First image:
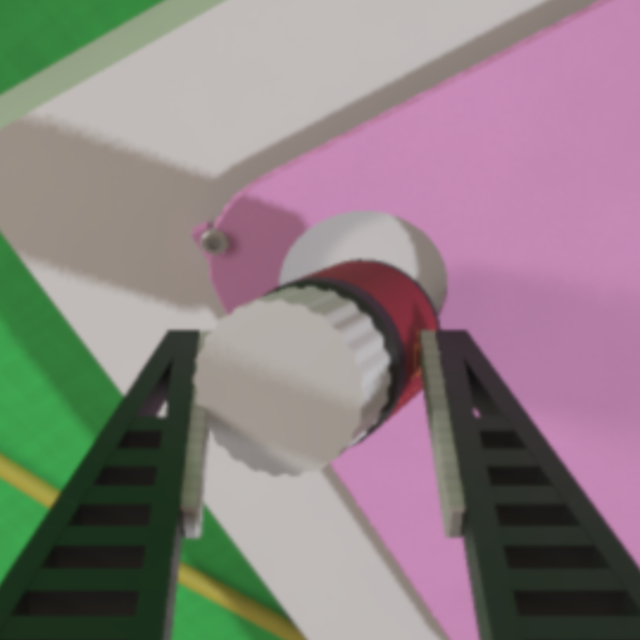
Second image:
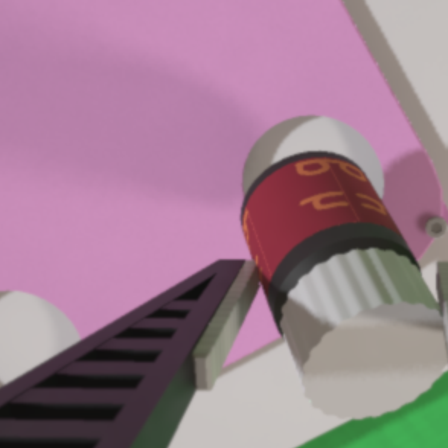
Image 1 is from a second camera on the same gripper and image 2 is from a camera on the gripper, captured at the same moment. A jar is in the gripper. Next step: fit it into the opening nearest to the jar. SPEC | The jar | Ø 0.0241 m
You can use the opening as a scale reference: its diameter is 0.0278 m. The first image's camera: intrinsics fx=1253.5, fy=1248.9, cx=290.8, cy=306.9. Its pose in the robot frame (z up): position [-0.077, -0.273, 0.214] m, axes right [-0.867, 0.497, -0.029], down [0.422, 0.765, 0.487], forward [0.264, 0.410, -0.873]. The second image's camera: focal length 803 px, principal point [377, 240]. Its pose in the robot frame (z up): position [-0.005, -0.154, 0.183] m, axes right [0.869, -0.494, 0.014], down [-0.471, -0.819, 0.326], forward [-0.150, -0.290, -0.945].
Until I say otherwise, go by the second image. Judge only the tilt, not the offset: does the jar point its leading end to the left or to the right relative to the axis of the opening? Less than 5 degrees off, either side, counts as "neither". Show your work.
Leading end at [304, 203]
30 mm back along its center line: [356, 313]
If it were straight, that would be at [289, 262]
The difference has a component of 78.5 px to the right
At about 6.79 px/mm, that's 78.5 / 6.79 = 11.6 mm
Its back end leans asin(11.6 / 30) = 23° that way, so its leading end points to the left
Final answer: Left
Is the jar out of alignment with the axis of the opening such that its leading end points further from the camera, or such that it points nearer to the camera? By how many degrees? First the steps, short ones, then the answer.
Leading end at [304, 203]
30 mm back along its center line: [356, 313]
If it were straight, that would be at [289, 262]
The difference has a component of 43.3 px further from the camera
At about 6.29 px/mm, that's 43.3 / 6.29 = 6.9 mm
Its back end leans asin(6.9 / 30) = 13° that way, so its leading end points nearer to the camera
Final answer: Nearer, 13 degrees
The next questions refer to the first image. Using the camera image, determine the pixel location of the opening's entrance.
[363, 287]
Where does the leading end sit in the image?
[369, 333]
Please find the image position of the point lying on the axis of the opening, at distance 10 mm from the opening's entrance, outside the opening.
[364, 316]
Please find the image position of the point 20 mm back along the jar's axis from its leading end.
[328, 358]
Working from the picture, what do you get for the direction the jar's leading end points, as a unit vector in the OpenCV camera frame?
[0.34, -0.15, 0.93]
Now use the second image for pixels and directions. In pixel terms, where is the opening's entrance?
[313, 185]
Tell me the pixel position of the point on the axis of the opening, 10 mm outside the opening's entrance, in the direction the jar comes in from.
[309, 200]
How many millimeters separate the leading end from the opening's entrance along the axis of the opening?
14.2 mm
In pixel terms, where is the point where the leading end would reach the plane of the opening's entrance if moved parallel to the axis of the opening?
[309, 182]
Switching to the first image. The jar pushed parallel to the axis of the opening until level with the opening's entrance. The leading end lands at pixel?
[366, 290]
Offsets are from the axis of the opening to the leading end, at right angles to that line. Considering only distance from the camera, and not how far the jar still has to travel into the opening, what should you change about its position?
Move it closer to the camera
